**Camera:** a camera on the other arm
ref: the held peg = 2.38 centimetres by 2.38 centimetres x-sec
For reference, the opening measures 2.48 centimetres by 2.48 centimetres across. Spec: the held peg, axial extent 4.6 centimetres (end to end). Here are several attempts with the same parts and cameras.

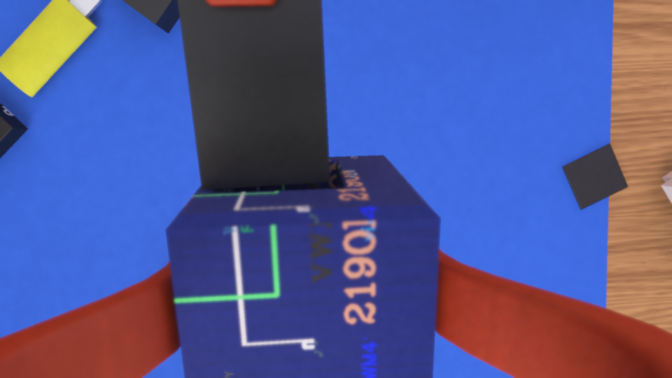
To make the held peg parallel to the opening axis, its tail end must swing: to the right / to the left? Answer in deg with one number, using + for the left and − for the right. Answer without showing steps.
-1.4

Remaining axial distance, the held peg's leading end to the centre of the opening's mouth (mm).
1 mm

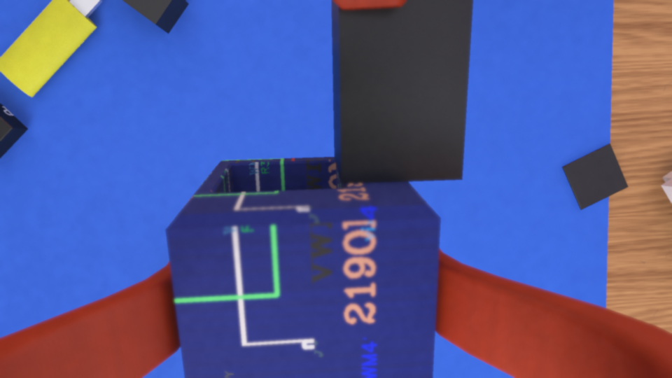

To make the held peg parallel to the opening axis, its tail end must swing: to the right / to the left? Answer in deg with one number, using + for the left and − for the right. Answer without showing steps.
0.0

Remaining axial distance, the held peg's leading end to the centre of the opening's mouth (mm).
0 mm

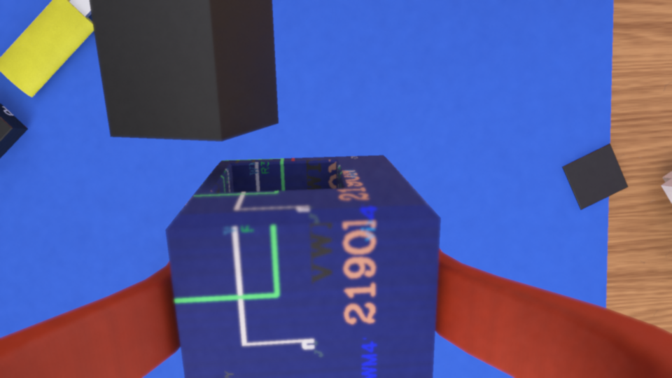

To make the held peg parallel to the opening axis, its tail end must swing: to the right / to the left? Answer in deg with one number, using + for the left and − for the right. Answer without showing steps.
0.0

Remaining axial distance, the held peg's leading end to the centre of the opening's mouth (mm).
10 mm

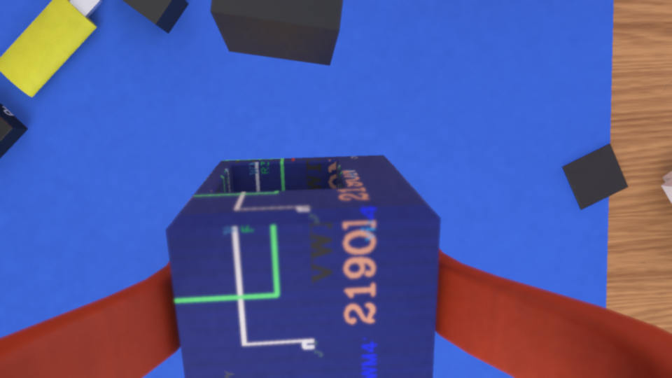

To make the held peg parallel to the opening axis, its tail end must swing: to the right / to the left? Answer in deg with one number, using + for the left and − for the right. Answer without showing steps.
9.4

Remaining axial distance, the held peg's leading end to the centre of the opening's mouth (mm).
27 mm

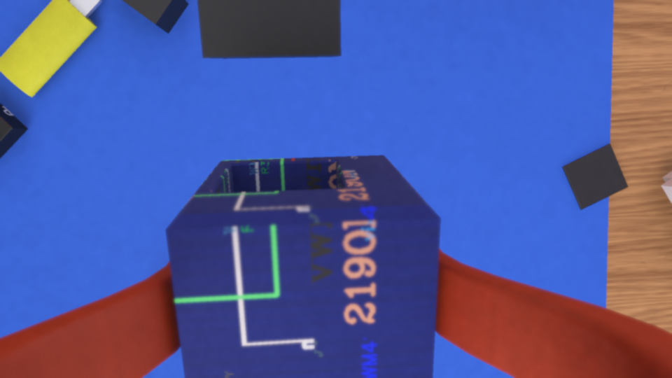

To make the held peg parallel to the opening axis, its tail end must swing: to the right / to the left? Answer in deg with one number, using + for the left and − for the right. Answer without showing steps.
0.0

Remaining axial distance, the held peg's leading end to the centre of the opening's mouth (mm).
24 mm

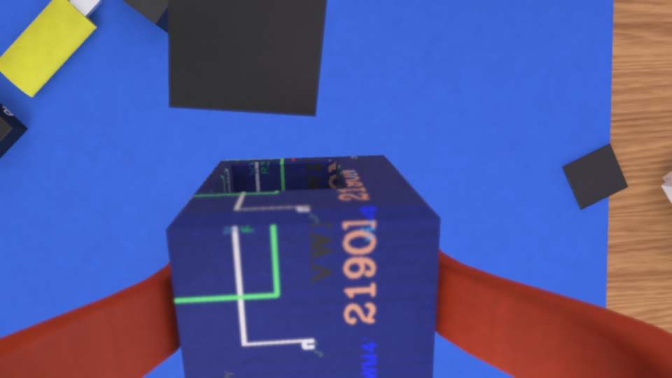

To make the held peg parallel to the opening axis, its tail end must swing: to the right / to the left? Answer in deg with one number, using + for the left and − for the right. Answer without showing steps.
6.8

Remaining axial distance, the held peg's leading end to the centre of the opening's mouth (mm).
16 mm

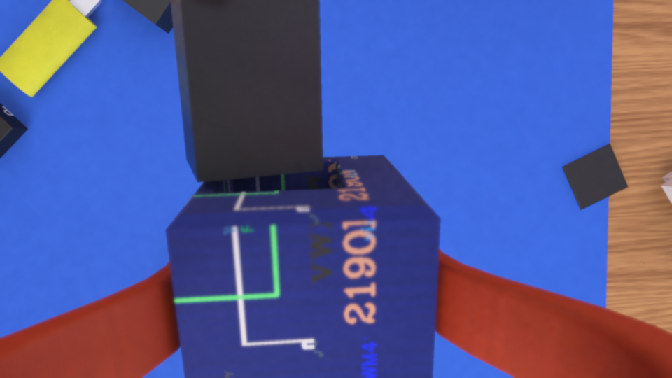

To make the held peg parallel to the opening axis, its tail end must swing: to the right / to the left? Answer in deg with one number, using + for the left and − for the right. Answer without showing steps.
0.4

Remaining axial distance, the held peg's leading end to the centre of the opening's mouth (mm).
2 mm

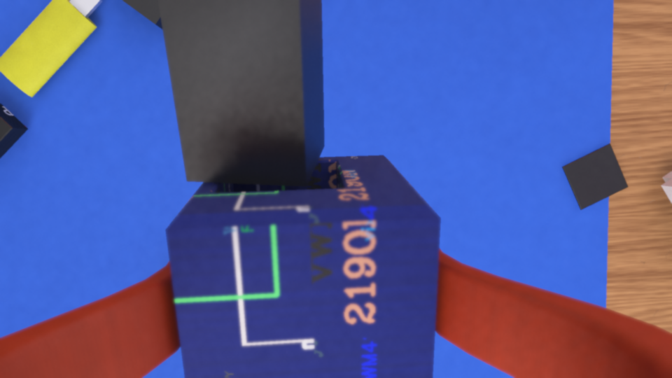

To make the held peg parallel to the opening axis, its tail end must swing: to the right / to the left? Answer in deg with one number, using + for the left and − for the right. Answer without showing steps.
-0.7

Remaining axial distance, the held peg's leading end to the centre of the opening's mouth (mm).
2 mm
